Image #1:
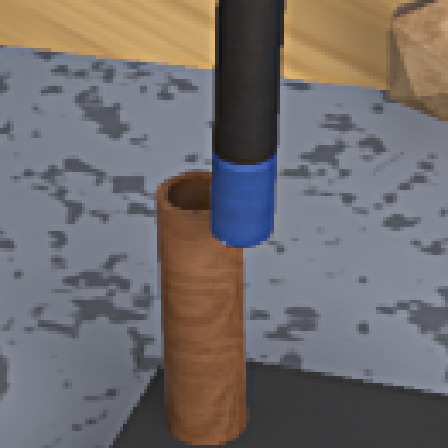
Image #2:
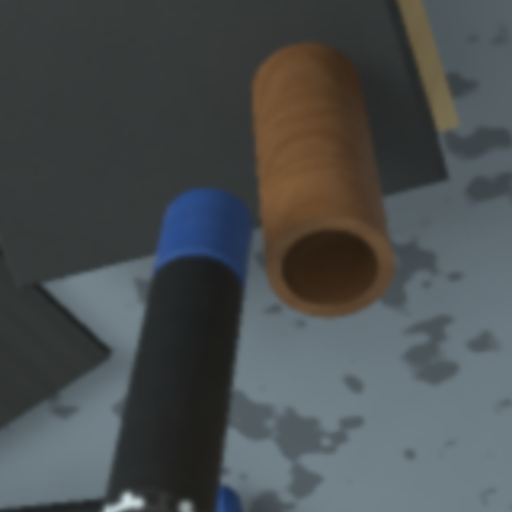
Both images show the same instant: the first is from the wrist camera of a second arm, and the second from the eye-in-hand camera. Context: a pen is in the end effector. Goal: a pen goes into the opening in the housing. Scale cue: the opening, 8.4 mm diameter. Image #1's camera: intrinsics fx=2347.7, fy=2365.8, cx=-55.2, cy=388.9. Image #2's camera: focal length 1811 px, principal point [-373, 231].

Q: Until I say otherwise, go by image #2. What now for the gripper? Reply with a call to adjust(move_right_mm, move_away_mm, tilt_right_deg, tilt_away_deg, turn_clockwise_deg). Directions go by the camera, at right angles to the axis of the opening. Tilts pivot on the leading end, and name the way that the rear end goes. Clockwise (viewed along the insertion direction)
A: adjust(10.1, 6.3, 5, 3, 0)
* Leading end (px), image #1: [241, 234]
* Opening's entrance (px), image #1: [198, 193]
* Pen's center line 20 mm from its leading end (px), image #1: [246, 98]
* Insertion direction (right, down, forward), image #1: [0.09, 0.81, 0.58]
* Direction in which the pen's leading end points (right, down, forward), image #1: [0.05, 0.75, 0.66]
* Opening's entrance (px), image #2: [329, 267]
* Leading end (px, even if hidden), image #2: [209, 220]
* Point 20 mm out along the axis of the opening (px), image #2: [346, 396]
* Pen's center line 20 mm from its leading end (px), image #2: [189, 334]
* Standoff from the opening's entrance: 0 mm
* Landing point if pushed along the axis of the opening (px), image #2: [209, 218]
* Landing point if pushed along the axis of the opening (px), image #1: [241, 237]
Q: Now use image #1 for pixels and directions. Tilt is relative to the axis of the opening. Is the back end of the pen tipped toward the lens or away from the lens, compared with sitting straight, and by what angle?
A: Toward the lens, 5°
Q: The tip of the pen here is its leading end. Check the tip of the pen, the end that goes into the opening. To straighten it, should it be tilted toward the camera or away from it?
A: Toward the camera
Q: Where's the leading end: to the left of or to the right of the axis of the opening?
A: Right
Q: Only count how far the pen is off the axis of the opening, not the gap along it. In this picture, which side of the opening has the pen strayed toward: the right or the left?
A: It has strayed toward the right.
